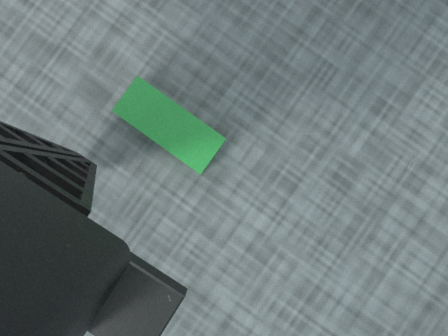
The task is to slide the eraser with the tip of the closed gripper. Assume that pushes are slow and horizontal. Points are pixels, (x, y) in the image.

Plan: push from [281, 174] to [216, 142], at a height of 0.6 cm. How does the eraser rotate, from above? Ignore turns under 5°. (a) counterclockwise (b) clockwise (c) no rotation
c
